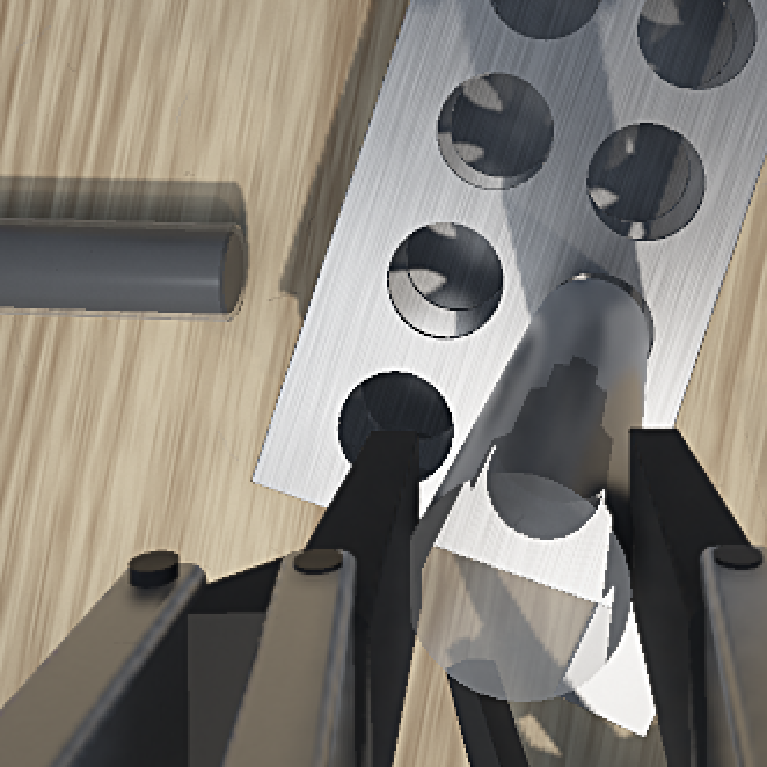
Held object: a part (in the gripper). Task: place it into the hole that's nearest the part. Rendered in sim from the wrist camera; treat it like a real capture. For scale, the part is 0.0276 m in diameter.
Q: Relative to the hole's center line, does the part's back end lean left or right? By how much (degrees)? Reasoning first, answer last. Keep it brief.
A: Leading end at (589, 336)
50 mm back along its center line: (572, 395)
If it were straight, that would be at (597, 397)
The difference has a component of 24.7 px left
At about 5.24 px/mm, that's 24.7 / 5.24 = 4.7 mm
Its back end leans asin(4.7 / 50) = 5° that way, so its leading end points right
Final answer: Left, 5 degrees
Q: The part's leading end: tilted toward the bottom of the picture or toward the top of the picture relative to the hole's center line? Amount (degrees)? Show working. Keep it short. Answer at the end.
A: Leading end at (589, 336)
50 mm back along its center line: (572, 395)
If it were straight, that would be at (597, 397)
The difference has a component of 0.9 px toward the top of the picture
At about 5.21 px/mm, that's 0.9 / 5.21 = 0.2 mm
Its back end leans asin(0.2 / 50) = 0° that way
Final answer: 0 degrees
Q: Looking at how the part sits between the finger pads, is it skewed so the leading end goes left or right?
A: Right
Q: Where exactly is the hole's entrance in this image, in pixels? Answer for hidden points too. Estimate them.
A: (595, 332)
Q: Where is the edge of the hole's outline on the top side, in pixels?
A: (595, 273)
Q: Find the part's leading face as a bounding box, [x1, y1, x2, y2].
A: [537, 283, 642, 389]
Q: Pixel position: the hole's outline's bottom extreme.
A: (595, 391)
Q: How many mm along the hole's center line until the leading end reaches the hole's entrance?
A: Unclear when looking along the axis: probably 0 to 12 mm. A side view would settle it.
